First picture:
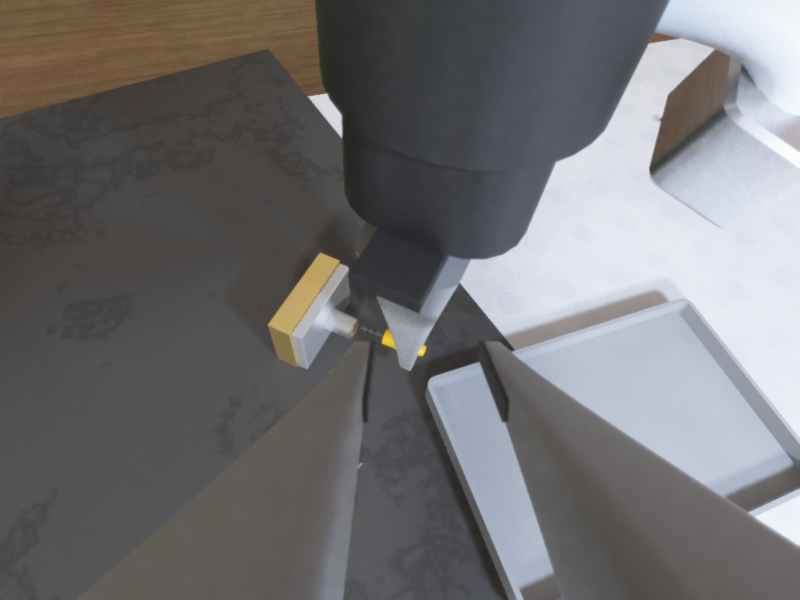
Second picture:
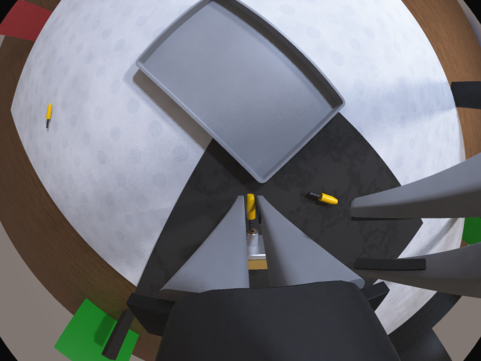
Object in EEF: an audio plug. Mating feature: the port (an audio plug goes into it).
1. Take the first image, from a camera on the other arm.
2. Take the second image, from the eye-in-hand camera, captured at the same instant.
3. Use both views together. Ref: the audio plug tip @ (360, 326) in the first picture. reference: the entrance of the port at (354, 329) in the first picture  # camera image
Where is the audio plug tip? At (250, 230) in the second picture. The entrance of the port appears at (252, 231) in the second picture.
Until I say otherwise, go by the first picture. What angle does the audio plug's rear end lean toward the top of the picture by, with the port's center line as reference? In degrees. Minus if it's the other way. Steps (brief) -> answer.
Tip at (360, 326)
30 mm back along its center line: (413, 347)
If it were straight, that would be at (412, 349)
The difference has a component of 2.8 px toward the top of the picture
At about 1.96 px/mm, that's 2.8 / 1.96 = 1.4 mm
Its rear end leans asin(1.4 / 30) = 3° that way, so its tip points toward the bottom of the picture
So: 3
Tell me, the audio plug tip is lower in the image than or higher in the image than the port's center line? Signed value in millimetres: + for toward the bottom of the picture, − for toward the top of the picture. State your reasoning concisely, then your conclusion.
Tip at (360, 326), port at (354, 329)
Gap along the axis ≈ 3.0 mm
Pushed straight in, it lands at (355, 324)
Its miss has a component of 5.0 px toward the top of the picture
Scale that way ≈ 1.91 px/mm
Offset = 5.0 / 1.91 = 2.6 mm
So: -2.6
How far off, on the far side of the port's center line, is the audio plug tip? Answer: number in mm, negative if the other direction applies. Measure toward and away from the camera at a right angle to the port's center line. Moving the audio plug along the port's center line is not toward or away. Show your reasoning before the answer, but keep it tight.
The first picture: tip at (360, 326), port at (354, 329)
The second picture: tip at (250, 230), port at (252, 231)
Let g be the gap along the axis, d the offset away from the first picture's camera, and s the offset downward in the first picture
s ≈ -2.6 mm
In the first picture it looks 2.5 mm out along the axis: 0.97 g + 0.24 d = 2.5
In the second picture it looks -1.3 mm across the axis (right is positive): -0.52 d + 0.86 s = -1.3
Solving: g = 3.0 mm, d = -1.8 mm
So: -1.8
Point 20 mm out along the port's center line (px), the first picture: (388, 344)
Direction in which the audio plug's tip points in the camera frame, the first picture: [-0.92, -0.34, 0.19]
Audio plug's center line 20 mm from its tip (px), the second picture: (250, 211)
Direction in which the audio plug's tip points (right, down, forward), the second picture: [0.04, 0.94, 0.33]
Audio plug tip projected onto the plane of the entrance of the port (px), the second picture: (250, 232)
